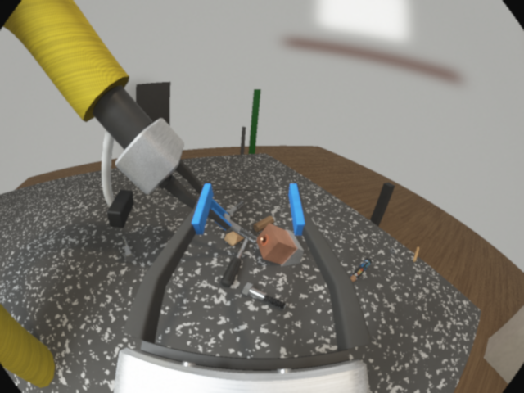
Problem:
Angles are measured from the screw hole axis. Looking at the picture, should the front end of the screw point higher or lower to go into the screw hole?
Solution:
higher

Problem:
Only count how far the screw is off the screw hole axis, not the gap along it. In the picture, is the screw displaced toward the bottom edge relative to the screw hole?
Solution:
Yes

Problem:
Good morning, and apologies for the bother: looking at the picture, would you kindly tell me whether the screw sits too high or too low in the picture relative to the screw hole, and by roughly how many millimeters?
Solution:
Too low, by 5.7 mm

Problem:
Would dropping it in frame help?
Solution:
No
